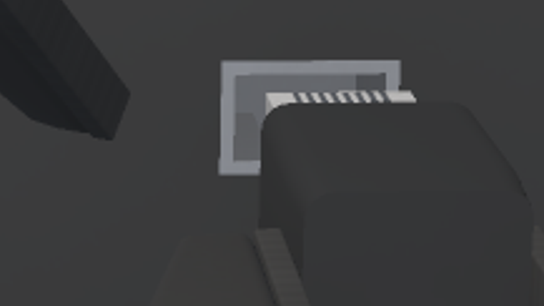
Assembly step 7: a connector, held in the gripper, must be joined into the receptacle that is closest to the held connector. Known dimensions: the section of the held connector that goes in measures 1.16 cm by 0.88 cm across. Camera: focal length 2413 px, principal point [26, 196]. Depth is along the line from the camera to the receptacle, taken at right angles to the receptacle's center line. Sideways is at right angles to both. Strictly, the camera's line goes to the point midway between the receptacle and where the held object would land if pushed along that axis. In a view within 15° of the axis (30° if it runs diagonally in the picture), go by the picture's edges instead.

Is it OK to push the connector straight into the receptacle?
No. Shift the connector 1 mm left and 1 mm towards the camera. Then push it straight in.
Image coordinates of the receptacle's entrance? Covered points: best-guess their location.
[309, 117]
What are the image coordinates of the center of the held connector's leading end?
[336, 130]
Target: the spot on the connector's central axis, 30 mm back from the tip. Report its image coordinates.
[398, 247]
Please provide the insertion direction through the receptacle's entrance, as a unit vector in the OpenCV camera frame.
[-0.02, -0.29, 0.96]
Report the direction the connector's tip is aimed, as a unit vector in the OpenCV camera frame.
[-0.02, -0.29, 0.96]
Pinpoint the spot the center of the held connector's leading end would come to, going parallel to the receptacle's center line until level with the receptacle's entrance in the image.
[332, 123]
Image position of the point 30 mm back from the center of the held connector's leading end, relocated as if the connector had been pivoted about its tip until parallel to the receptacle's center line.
[398, 247]
